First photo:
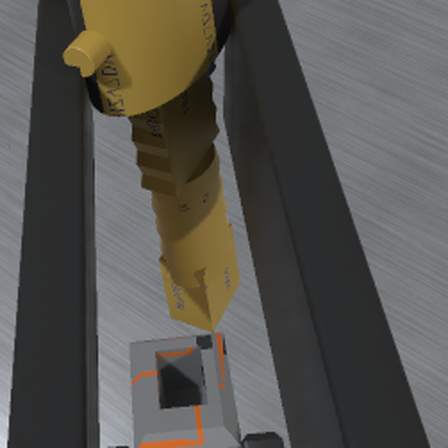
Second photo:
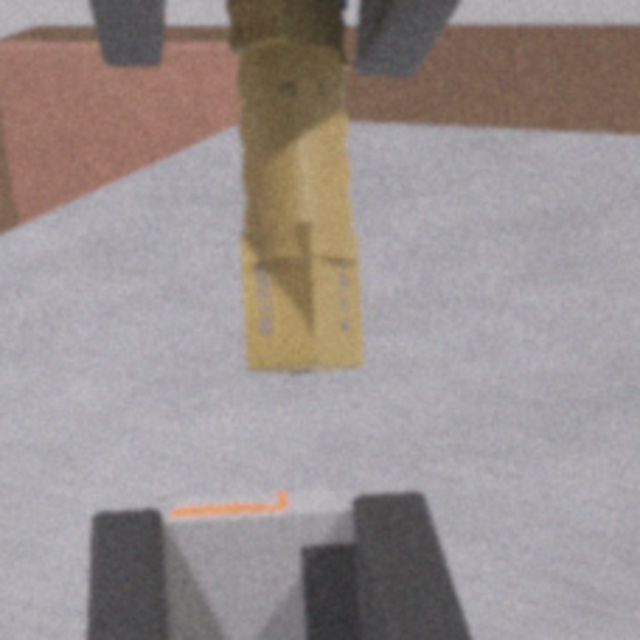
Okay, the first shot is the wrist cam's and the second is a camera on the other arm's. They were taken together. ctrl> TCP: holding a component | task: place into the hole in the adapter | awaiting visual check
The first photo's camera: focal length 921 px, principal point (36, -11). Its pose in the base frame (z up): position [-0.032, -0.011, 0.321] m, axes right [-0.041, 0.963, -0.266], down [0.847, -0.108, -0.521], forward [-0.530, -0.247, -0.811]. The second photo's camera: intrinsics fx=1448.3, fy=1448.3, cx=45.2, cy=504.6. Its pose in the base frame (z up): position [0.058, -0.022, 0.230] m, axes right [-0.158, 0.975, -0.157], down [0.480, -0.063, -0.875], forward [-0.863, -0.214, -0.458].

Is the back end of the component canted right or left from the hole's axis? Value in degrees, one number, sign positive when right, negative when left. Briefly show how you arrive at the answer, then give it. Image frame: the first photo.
Tip at (206, 301)
50 mm back along its center line: (159, 27)
If it were straight, that would be at (154, 25)
The difference has a component of 3.6 px right
At about 7.97 px/mm, that's 3.6 / 7.97 = 0.5 mm
Its back end leans asin(0.5 / 50) = 1° that way, so its tip points left
Answer: 1

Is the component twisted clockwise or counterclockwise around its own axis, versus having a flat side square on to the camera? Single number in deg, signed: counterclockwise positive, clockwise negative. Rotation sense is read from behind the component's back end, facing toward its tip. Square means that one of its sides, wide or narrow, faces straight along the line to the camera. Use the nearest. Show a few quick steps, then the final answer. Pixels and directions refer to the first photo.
Across its tip, its midline runs from (186, 294) to (226, 308)
Square to the camera, that would run from (184, 304) to (227, 298)
So it's rolled about 32° clockwise
Answer: -32

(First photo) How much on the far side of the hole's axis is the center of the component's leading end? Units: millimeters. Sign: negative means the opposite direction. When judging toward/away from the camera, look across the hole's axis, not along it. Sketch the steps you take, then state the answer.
The first photo: tip at (206, 301), hole at (180, 376)
The second photo: tip at (306, 369), hole at (252, 492)
Let g be the gap along the axis, d the offset away from the first photo's camera, and s the offset to the right in the first photo
s ≈ 6.1 mm
In the first photo it looks 9.6 mm out along the axis: 0.61 g + 0.79 d - 0.02 s = 9.6
In the second photo it looks 11.0 mm out along the axis: 1.0 g + 0.01 d = 11.0
Solving: g = 11.0 mm, d = 3.8 mm
Answer: 3.8

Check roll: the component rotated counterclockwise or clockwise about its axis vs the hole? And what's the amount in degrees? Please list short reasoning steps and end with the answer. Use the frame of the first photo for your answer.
Across its tip, its midline runs from (186, 294) to (226, 308)
Matched to the hole, that would run from (184, 303) to (227, 299)
So it's rolled about 31° clockwise
Answer: clockwise, 31°

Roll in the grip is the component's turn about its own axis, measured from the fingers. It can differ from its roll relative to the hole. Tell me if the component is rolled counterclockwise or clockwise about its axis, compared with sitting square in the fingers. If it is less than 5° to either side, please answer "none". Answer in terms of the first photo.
clockwise
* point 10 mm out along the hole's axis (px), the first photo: (171, 332)
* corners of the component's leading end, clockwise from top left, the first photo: (199, 272), (238, 284), (213, 333), (172, 318)
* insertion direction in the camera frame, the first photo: [0.22, 0.85, 0.47]
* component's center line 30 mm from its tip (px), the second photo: (289, 44)
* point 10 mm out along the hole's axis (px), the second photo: (245, 382)
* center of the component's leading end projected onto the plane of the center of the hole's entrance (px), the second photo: (314, 488)
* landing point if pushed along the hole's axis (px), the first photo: (215, 350)
